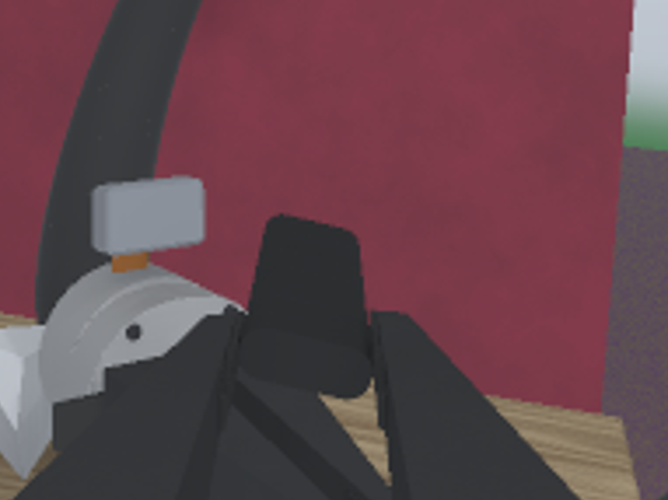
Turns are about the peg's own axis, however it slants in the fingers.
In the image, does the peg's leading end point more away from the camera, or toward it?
Away
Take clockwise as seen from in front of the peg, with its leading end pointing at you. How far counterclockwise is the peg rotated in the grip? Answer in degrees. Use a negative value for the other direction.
14
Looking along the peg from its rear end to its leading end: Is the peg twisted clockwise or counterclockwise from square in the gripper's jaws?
Clockwise
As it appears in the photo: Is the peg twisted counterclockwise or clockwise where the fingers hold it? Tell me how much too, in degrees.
Clockwise, 14 degrees
